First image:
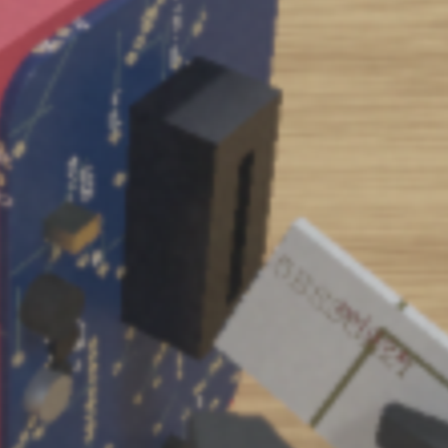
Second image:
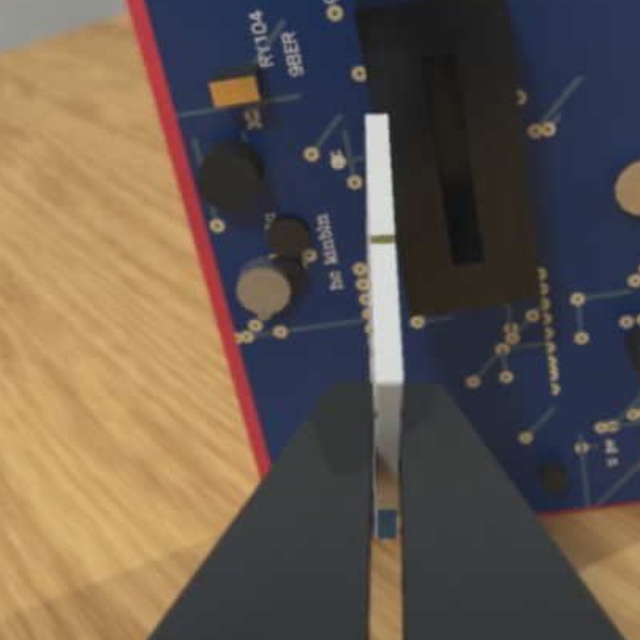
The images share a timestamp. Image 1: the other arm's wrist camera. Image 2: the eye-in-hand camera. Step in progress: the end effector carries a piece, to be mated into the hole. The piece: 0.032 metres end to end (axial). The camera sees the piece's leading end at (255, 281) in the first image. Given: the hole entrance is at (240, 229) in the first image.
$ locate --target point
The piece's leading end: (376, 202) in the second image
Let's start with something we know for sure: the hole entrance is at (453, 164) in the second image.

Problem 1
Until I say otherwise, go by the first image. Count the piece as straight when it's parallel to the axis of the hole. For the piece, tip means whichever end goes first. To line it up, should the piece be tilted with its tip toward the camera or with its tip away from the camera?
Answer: Tilt it 12° with its tip away from the camera.

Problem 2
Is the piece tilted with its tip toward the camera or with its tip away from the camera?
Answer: It's tilted 12° with its tip toward the camera.

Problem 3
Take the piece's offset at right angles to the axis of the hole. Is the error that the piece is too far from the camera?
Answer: No

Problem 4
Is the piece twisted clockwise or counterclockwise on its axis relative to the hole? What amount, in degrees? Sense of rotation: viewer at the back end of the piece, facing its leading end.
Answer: 10° clockwise

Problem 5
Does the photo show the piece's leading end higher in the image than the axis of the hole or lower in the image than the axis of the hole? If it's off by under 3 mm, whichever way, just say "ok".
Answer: Lower

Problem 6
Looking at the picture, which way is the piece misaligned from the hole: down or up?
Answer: Down

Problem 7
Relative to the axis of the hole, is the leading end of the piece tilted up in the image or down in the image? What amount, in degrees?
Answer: 15° up

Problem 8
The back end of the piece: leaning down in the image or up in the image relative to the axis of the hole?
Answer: Down
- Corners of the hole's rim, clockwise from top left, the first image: (239, 160), (255, 147), (240, 293), (225, 307)
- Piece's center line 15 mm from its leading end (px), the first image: (344, 356)
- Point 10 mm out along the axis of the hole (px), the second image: (459, 202)
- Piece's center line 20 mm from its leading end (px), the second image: (383, 354)
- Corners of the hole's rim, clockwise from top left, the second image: (419, 57), (455, 51), (484, 261), (452, 266)
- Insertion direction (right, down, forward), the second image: [0.00, -0.44, 0.90]
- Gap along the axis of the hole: 7.9 mm
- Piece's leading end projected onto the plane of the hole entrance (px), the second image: (377, 172)
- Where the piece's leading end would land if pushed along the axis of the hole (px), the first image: (205, 257)

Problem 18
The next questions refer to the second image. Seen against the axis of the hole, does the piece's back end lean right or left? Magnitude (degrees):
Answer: 1° right
